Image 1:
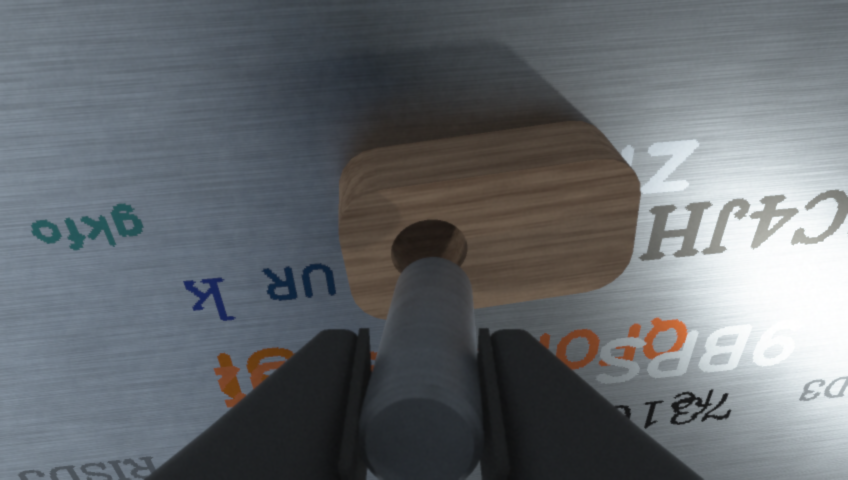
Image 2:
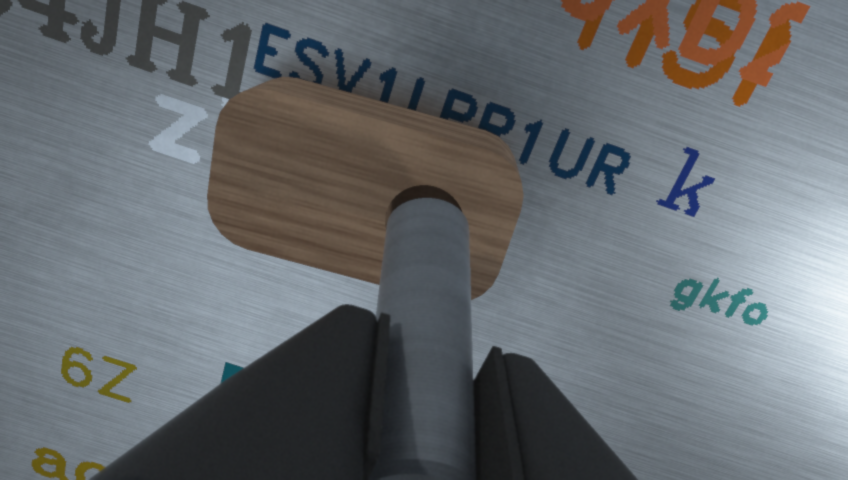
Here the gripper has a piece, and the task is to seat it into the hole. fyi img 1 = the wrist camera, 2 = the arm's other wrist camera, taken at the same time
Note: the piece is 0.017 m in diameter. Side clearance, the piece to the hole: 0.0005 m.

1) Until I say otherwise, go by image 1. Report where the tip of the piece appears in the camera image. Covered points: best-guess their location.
x=433, y=291
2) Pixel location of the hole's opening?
x=429, y=251
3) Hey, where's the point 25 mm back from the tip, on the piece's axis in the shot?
x=429, y=341
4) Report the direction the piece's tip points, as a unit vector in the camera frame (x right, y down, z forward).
[0.05, -0.27, 0.96]
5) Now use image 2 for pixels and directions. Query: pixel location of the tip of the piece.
x=428, y=225
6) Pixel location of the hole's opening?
x=424, y=223
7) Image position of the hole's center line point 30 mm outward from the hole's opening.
x=412, y=282
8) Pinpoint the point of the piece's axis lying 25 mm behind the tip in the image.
x=423, y=319
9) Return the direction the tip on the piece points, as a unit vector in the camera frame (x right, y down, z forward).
[0.04, -0.69, 0.72]
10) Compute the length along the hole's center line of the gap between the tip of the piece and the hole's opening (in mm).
10.1
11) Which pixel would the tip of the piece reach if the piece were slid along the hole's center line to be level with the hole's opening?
x=430, y=209
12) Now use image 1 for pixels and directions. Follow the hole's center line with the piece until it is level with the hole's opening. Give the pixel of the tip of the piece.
x=428, y=264
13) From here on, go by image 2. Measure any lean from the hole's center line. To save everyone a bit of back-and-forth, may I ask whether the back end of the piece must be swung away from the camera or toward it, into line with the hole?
Toward
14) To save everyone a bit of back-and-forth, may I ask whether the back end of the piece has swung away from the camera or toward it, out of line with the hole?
Away
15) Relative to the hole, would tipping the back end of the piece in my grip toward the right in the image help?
No
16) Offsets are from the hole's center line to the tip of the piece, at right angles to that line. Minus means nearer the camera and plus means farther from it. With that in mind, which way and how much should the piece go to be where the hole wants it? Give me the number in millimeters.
+3.5 mm
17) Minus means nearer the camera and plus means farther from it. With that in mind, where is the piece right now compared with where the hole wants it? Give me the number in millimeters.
-3.5 mm
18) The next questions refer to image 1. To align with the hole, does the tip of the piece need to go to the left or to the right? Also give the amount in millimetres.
0.8 mm right
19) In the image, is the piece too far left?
Yes
